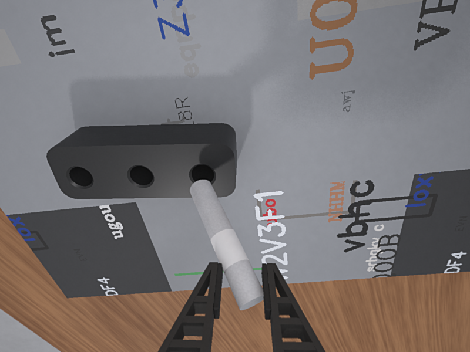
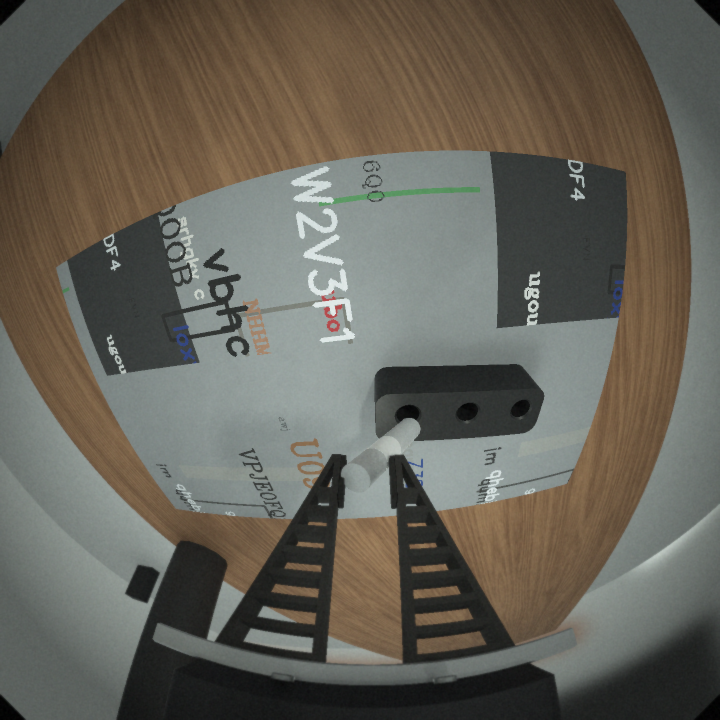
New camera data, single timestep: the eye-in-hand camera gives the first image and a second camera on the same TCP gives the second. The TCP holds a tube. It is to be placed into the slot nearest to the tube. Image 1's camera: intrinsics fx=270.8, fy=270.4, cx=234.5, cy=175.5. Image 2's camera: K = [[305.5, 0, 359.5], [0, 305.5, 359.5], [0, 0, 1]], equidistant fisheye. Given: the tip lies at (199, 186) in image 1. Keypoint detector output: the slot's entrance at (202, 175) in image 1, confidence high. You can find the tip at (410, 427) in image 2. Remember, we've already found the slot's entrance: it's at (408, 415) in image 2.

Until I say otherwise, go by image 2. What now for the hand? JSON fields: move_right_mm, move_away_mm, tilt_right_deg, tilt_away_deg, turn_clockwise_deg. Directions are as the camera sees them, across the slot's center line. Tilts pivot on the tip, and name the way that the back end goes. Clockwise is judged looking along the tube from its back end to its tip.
{"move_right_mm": -0.1, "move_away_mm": 0.0, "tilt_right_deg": 21, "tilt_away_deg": 26, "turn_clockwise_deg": 0}
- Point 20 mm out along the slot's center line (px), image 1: (197, 198)
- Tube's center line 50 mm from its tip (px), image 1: (242, 280)
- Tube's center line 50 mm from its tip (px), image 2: (367, 467)
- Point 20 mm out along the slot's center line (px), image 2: (412, 440)
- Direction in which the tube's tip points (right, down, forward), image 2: [0.45, -0.09, 0.89]
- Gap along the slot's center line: 10.1 mm
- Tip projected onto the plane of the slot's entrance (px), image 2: (408, 415)
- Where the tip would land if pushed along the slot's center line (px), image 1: (202, 175)
